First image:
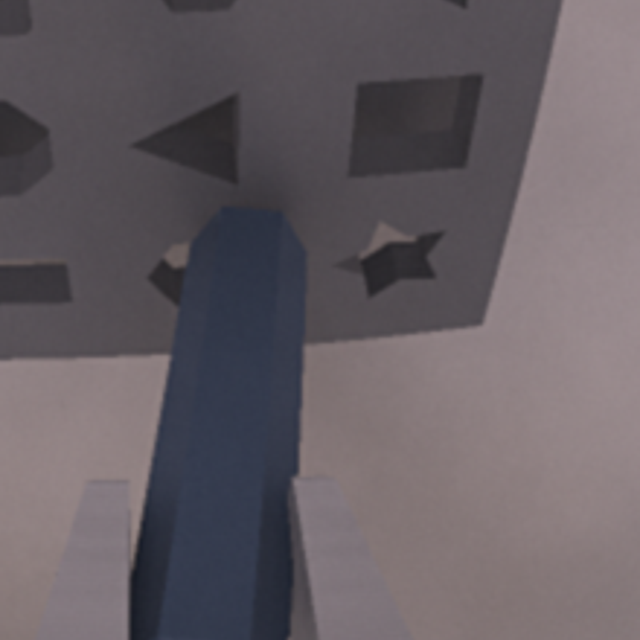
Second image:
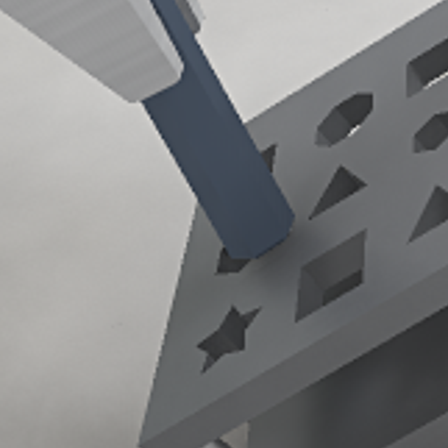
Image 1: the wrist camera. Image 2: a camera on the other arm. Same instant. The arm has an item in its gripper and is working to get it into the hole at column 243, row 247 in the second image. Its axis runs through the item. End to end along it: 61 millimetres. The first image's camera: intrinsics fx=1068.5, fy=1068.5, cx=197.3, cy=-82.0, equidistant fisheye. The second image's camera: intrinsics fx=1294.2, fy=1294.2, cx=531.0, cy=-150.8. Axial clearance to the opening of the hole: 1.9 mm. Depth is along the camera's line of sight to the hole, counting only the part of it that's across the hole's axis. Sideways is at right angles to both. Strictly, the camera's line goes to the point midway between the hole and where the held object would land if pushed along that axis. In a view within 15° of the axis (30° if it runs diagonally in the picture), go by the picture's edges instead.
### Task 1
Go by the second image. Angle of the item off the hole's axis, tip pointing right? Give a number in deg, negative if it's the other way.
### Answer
-12
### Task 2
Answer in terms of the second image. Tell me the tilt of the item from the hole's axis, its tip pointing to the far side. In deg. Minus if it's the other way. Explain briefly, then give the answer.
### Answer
If it were straight, the item would be seen about 63° from end-on
It's seen about 68° from end-on
Its tail end leans 68 - 63 = 5° to the far side, so its tip points to the near side
Final answer: -5
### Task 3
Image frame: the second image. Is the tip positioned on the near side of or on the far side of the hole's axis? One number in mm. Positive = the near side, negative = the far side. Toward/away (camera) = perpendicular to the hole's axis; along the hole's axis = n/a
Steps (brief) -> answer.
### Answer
The second image: tip at [265, 240], hole at [243, 247]
The first image: tip at [249, 243], hole at [203, 275]
Let g be the gap along the axis, d the offset away from the second image's camera, and s the offset to the right in the second image
s ≈ 4.0 mm
In the second image it looks -2.2 mm out along the axis: 0.9 g + 0.44 d = -2.2
In the first image it looks 6.0 mm across the axis (right is positive): -0.89 d - 0.46 s = 6.0
Solving: g = 1.9 mm, d = -8.8 mm
Final answer: 8.8
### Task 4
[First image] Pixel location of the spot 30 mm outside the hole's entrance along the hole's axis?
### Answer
[223, 470]
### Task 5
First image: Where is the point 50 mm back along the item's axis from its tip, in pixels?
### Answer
[211, 579]
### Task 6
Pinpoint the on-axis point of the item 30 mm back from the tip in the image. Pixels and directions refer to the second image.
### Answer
[195, 116]
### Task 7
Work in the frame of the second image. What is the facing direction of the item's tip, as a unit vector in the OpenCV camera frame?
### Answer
[0.42, 0.88, 0.22]
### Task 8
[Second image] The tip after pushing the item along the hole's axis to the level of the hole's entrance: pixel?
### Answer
[271, 246]
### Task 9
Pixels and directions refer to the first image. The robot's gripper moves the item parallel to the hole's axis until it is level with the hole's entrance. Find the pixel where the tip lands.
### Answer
[247, 232]
